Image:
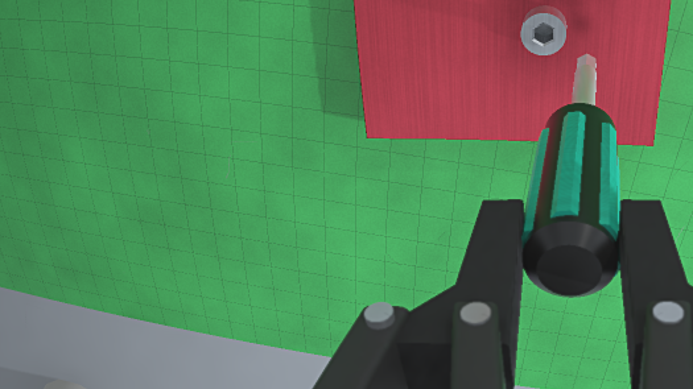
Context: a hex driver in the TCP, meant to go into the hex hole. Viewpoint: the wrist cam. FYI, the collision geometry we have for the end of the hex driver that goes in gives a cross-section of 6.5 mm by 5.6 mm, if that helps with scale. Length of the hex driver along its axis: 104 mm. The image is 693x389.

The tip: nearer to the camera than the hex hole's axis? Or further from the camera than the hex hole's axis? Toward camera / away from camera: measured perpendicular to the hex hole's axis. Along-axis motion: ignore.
further
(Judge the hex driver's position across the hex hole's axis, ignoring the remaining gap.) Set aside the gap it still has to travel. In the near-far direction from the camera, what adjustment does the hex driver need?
Move it nearer the camera.
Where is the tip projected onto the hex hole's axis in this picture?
(542, 45)
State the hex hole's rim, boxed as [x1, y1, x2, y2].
[533, 24, 553, 44]
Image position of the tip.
(586, 62)
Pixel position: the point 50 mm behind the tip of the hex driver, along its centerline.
(580, 135)
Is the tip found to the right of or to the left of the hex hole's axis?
right
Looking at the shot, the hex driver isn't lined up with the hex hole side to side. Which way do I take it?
Left
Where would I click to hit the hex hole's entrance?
(543, 34)
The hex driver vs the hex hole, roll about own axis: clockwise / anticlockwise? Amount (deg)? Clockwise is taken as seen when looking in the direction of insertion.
anticlockwise, 2.3°
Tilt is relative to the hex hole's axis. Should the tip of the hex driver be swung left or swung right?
It should be swung left.
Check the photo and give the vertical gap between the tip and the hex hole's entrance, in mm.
10.3 mm
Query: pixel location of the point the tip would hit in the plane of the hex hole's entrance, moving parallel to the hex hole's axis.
(586, 51)
